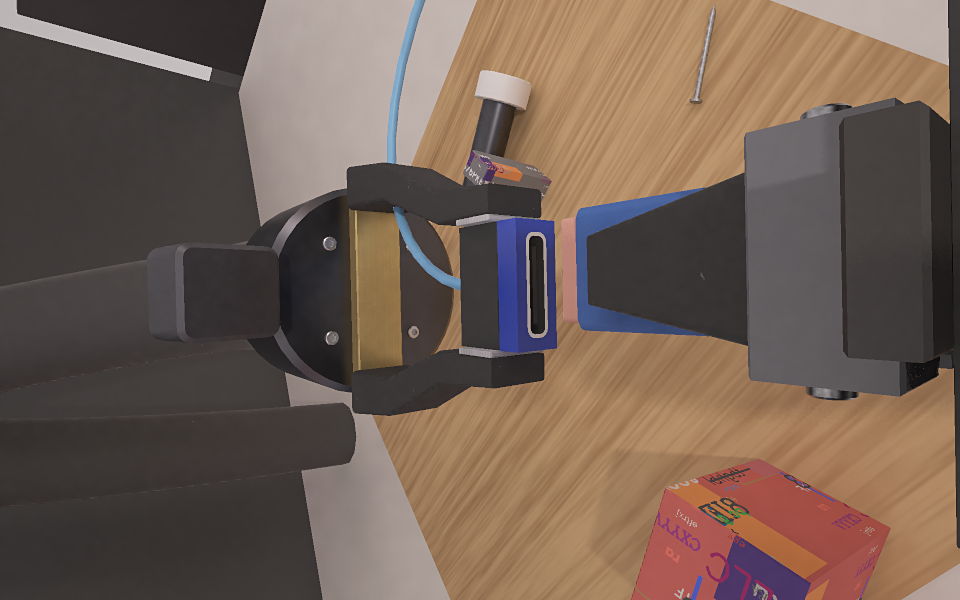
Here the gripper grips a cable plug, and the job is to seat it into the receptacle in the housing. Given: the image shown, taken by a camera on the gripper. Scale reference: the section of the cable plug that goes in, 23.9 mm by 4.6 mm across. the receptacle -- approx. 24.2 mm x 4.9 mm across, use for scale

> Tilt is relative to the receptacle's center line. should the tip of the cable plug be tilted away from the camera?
yes
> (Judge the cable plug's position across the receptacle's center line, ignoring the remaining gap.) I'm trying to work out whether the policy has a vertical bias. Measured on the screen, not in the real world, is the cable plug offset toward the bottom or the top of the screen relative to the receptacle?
Top
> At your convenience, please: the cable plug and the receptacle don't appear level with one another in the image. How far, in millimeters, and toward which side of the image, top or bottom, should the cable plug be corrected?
Toward the bottom, 3.1 mm
